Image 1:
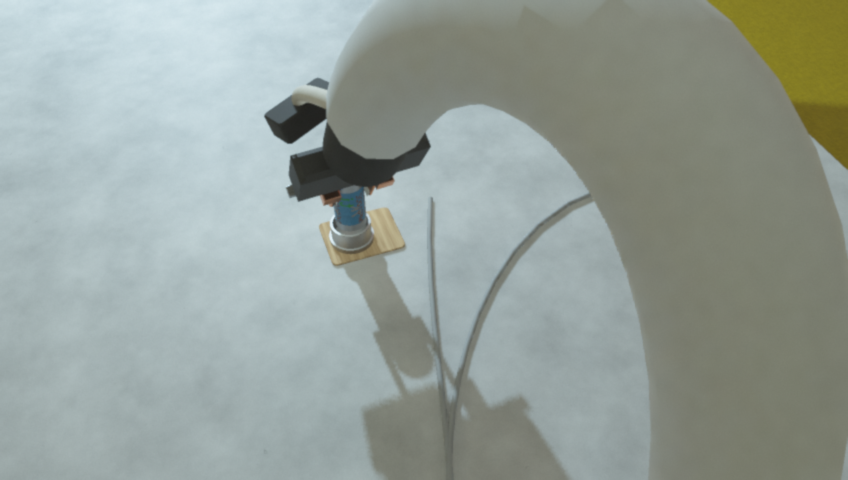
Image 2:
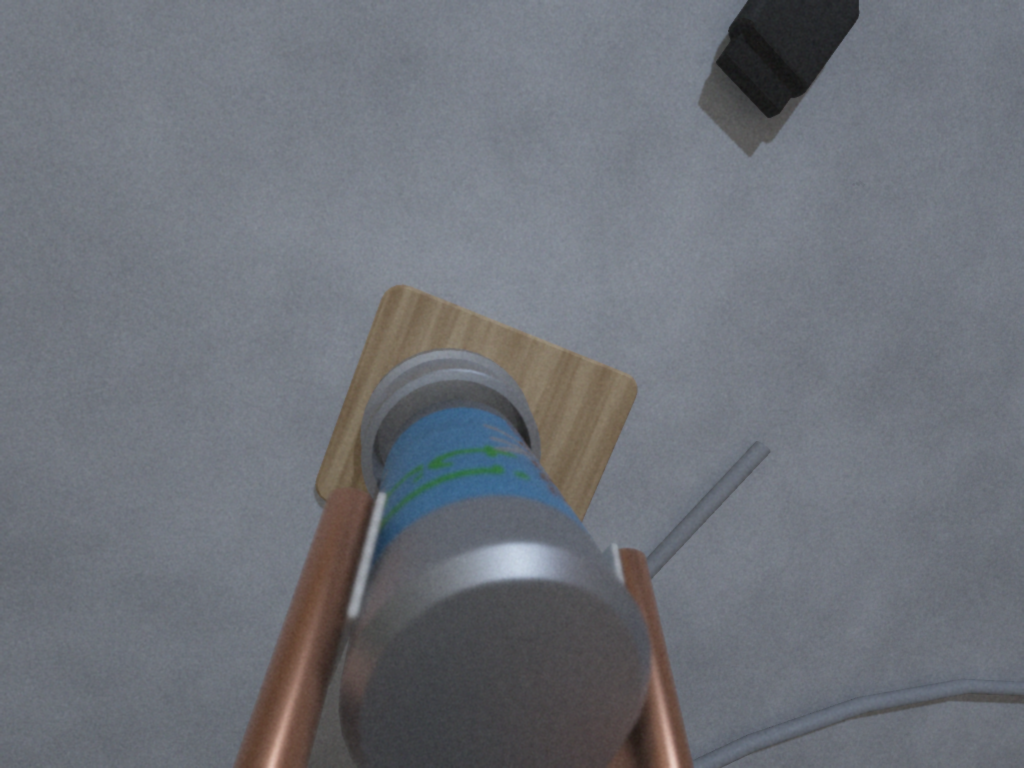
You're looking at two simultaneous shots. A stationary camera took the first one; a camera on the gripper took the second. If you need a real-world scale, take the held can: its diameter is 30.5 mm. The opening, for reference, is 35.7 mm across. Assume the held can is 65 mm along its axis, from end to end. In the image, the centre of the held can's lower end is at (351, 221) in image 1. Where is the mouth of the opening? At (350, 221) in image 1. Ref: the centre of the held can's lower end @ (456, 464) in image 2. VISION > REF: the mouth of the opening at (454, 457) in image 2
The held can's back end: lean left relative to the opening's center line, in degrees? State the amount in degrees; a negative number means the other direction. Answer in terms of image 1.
0
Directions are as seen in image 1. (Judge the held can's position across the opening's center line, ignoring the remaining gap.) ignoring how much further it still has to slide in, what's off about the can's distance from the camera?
it's too close
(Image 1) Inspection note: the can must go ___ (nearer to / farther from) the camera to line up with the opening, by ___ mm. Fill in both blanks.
Farther from, 0.7 mm
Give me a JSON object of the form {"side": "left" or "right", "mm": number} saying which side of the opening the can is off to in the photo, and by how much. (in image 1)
{"side": "right", "mm": 1.0}
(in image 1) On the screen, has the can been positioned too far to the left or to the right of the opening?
It has been positioned too far to the right.
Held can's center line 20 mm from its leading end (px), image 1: (349, 206)
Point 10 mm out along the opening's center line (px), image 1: (349, 214)
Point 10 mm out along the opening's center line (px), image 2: (457, 474)
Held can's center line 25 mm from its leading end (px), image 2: (467, 514)
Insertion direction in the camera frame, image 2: [-0.19, -0.19, 0.96]
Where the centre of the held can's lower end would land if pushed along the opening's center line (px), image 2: (456, 462)
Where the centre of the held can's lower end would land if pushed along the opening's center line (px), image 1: (351, 222)
